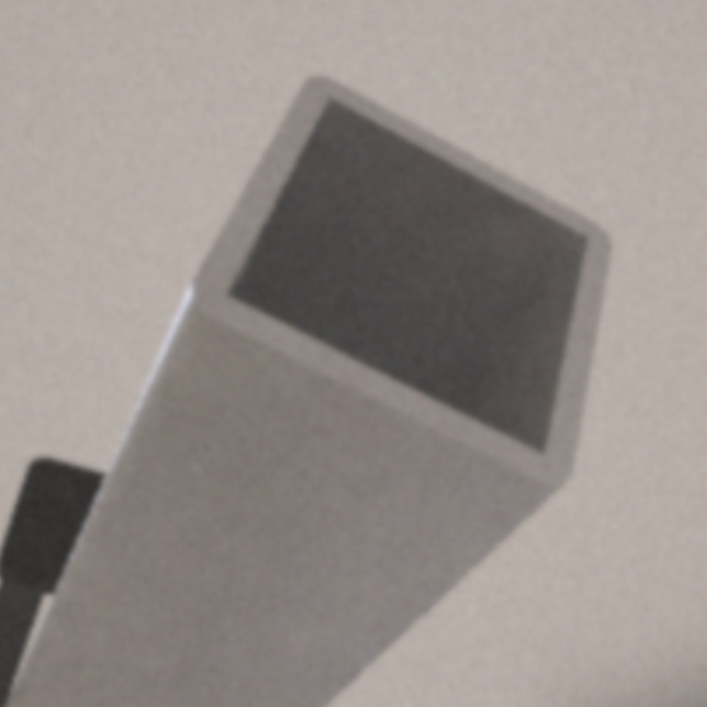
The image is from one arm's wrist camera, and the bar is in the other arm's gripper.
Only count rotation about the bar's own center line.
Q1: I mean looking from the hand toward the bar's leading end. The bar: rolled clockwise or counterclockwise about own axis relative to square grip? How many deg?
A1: Counterclockwise, 8°
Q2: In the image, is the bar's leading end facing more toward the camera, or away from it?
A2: Toward
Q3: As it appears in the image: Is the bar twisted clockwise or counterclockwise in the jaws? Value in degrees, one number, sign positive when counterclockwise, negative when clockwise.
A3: -8
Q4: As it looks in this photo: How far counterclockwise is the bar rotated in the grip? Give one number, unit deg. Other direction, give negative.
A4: -8
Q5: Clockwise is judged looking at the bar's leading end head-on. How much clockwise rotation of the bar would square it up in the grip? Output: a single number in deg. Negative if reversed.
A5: -8
